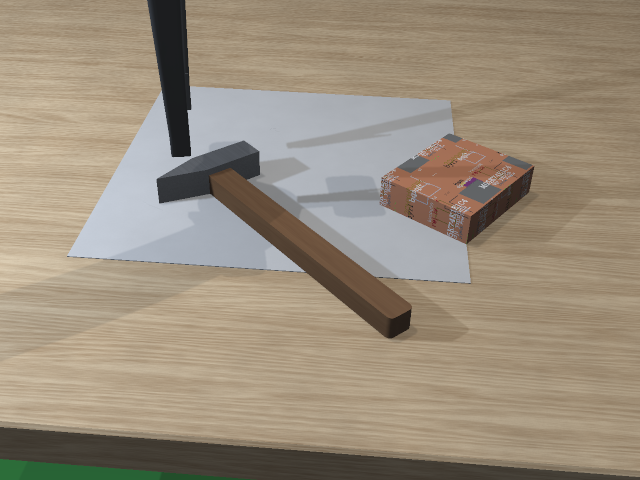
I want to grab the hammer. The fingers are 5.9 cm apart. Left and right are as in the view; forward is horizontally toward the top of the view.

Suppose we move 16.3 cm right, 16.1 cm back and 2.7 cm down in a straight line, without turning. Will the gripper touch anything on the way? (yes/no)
no
